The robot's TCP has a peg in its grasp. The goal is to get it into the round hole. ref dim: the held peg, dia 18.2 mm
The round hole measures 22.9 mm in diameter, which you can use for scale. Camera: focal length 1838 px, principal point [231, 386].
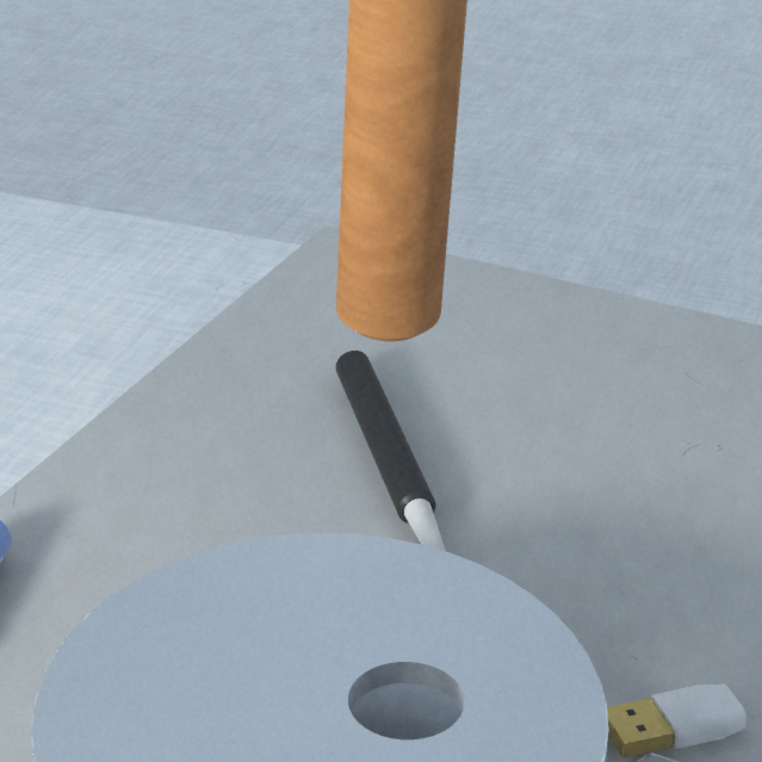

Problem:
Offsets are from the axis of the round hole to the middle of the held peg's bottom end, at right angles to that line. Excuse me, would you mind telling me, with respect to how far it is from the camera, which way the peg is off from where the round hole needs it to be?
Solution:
Too far from the camera
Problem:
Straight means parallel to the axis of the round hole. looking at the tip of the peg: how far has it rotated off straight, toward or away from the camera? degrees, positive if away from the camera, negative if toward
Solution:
+4°
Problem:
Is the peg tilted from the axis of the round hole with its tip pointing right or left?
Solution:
left
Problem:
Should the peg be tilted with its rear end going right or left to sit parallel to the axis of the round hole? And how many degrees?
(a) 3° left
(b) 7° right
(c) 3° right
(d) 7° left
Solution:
a
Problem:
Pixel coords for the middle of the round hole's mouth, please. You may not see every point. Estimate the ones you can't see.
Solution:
[406, 699]
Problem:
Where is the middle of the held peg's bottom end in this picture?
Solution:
[387, 318]
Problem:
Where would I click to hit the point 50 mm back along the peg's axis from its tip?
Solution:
[404, 55]
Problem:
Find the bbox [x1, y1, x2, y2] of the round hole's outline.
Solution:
[348, 662, 464, 739]
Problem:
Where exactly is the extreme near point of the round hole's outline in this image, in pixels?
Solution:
[406, 739]
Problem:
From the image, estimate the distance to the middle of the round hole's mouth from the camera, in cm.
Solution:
36.8 cm
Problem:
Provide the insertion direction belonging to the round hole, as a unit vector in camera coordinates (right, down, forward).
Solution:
[0.05, 0.85, 0.53]
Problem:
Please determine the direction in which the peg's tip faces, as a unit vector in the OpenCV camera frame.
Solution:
[0.00, 0.81, 0.59]
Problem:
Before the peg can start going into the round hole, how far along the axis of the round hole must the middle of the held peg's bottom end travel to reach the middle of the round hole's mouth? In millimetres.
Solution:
84.7 mm
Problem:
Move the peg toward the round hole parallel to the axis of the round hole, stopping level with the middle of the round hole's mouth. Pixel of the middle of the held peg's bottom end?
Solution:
[389, 689]
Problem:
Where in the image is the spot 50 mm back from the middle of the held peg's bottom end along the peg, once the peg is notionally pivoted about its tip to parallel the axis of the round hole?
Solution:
[386, 46]
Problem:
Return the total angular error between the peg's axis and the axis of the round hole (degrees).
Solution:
5°
